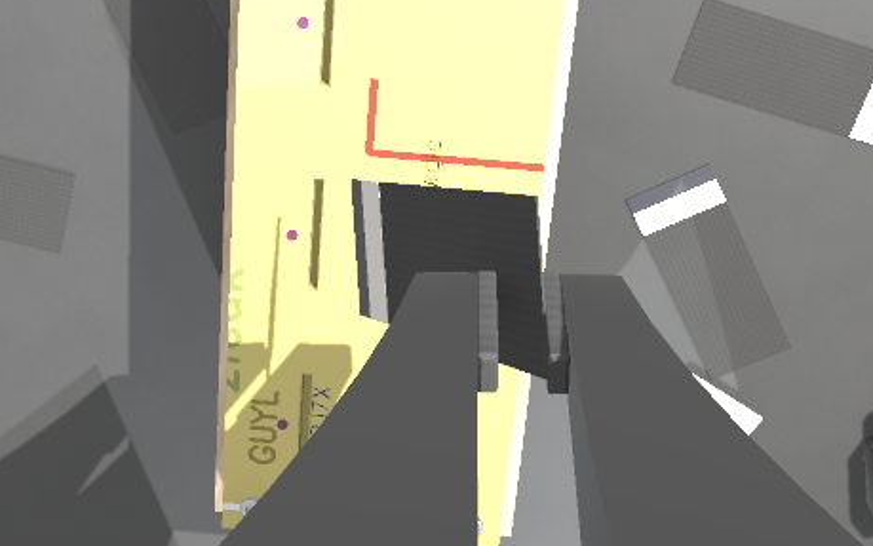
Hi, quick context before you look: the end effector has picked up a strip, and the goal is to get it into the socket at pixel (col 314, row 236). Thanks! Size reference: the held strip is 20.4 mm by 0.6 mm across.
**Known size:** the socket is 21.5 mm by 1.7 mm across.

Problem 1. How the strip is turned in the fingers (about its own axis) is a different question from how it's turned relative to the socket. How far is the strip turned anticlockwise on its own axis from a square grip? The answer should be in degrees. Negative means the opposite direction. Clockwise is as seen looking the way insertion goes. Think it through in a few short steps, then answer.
Across its leading end, its midline runs from (352, 180) to (361, 313)
Square in the fingers, that would run from (358, 180) to (356, 313)
So it's rolled about 5° anticlockwise
Answer: +5
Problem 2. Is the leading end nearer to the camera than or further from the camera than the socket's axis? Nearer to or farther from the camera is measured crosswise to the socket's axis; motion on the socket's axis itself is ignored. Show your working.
Leading end at (357, 247), socket at (314, 236)
Gap along the axis ≈ 28.2 mm
Pushed straight in, it lands at (372, 176)
Its miss has a component of 72.3 px nearer to the camera
Scale that way ≈ 5.28 px/mm
Offset = 72.3 / 5.28 = 13.7 mm
Answer: nearer
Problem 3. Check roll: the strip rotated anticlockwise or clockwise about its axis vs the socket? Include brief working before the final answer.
Across its leading end, its midline runs from (352, 180) to (361, 313)
Matched to the socket, that would run from (357, 180) to (356, 313)
So it's rolled about 5° anticlockwise
Answer: anticlockwise
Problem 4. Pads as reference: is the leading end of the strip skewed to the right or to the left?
left
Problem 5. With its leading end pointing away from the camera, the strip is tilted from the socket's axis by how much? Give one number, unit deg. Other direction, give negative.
+26
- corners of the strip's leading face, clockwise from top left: (350, 181), (354, 180), (363, 312), (359, 313)
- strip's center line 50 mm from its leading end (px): (532, 285)
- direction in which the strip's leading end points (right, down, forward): [-0.47, 0.02, 0.88]
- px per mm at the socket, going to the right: 5.7
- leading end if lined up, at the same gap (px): (291, 314)
